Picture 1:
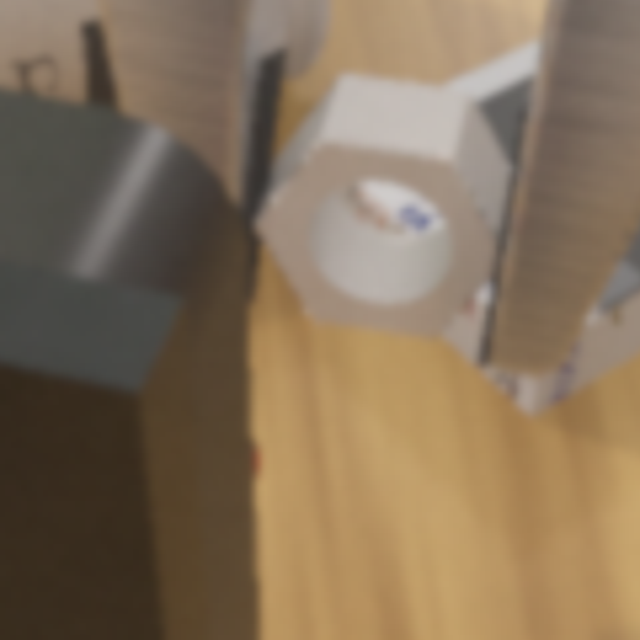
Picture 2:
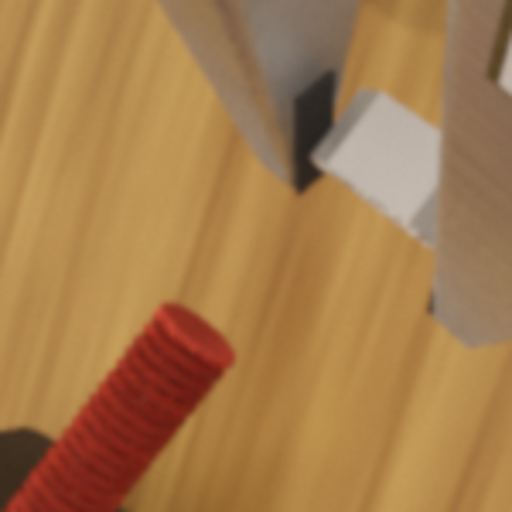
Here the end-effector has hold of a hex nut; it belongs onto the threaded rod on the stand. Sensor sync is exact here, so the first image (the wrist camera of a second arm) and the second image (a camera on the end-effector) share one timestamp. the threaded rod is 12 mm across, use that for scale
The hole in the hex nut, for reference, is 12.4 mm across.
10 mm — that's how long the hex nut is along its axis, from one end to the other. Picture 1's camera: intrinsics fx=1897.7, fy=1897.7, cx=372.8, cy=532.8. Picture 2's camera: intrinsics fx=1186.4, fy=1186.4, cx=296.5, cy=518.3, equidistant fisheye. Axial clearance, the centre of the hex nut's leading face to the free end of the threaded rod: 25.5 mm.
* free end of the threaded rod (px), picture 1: [192, 441]
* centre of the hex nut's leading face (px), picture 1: [379, 244]
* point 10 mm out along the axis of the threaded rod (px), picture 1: [232, 352]
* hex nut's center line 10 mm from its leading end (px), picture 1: [398, 178]
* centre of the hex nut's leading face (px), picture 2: [383, 211]
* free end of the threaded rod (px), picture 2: [199, 330]
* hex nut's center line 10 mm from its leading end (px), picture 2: [435, 142]
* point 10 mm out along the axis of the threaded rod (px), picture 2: [250, 267]
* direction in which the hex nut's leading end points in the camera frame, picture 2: [-0.59, 0.78, 0.23]
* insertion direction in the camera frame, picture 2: [-0.62, 0.70, 0.34]
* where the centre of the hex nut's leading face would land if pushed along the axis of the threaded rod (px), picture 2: [245, 375]
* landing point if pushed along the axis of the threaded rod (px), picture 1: [293, 461]
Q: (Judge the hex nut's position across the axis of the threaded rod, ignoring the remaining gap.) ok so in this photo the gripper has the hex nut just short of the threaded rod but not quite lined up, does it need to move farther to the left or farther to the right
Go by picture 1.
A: farther to the left
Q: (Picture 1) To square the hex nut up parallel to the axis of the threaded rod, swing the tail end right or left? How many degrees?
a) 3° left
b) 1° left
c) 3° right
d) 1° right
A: c
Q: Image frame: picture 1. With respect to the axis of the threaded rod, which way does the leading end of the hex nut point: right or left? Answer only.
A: right
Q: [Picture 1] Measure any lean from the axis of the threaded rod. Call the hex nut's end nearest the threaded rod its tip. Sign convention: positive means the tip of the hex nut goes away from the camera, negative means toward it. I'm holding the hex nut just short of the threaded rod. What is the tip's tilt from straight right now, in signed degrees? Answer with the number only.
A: -8
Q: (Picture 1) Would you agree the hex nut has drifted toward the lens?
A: Yes
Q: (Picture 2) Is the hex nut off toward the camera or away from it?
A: toward
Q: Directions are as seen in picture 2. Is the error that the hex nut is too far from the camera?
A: No
